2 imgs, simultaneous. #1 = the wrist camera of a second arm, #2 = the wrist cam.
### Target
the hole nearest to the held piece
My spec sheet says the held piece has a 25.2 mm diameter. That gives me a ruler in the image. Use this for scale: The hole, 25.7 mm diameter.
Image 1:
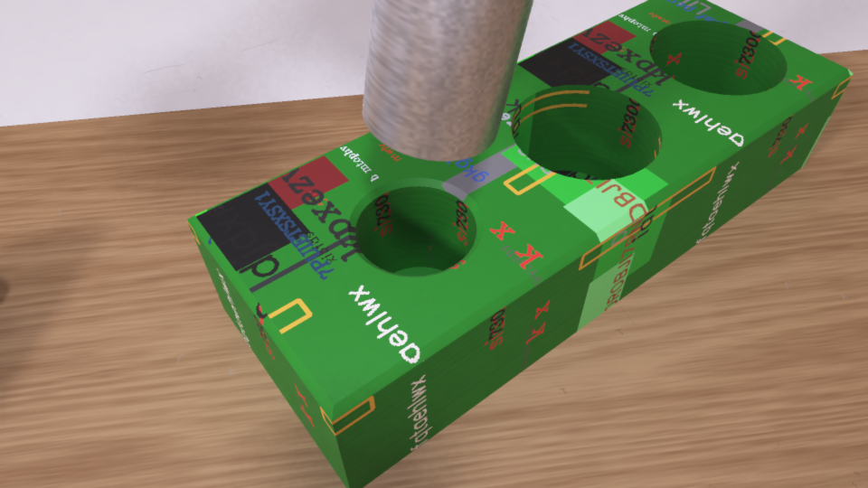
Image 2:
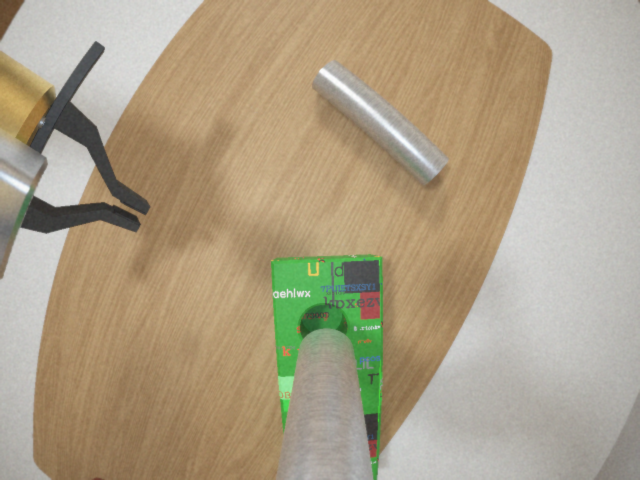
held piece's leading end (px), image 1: [430, 117]
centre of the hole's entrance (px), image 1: [415, 224]
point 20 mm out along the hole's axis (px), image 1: [412, 151]
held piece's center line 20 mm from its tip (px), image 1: [449, 16]
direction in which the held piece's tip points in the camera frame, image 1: [-0.16, 0.69, 0.70]
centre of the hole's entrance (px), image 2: [323, 328]
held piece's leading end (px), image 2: [326, 352]
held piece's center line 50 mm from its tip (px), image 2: [325, 427]
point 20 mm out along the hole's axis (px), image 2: [325, 340]
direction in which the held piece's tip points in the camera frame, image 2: [0.02, -0.15, 0.99]
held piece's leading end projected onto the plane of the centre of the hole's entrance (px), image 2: [323, 336]
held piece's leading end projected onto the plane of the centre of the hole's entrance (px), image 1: [432, 215]

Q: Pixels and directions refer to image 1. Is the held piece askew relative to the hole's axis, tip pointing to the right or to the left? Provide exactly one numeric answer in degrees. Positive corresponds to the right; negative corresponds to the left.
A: -9

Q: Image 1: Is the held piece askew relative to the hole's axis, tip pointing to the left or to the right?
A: left

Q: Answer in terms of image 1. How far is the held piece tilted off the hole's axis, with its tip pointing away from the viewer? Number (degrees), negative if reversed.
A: -3

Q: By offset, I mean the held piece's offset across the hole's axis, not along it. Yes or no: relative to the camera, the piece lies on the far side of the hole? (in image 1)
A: Yes

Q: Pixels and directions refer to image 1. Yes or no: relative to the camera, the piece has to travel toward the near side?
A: Yes
